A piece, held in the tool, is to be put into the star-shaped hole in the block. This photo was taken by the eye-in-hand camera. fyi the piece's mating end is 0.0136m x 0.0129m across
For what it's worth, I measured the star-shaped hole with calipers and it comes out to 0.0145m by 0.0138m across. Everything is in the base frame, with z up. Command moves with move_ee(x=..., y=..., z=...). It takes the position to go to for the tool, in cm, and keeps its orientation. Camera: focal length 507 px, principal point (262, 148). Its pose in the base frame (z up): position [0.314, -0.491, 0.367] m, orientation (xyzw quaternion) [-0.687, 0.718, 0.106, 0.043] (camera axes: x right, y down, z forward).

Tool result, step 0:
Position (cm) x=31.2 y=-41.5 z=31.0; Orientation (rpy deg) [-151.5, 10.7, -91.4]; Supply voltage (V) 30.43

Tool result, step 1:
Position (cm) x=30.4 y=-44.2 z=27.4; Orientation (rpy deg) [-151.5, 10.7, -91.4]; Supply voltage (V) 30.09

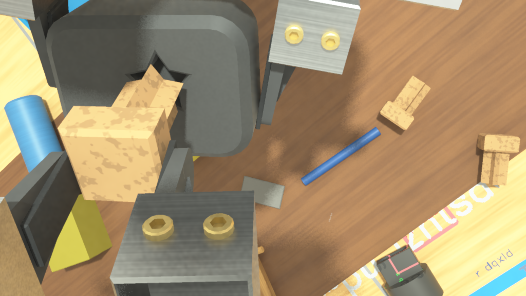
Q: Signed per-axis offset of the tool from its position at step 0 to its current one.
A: x=-0.8 y=-2.7 z=-3.6
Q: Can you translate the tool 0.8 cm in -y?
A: move_ee(x=30.4, y=-45.0, z=27.4)
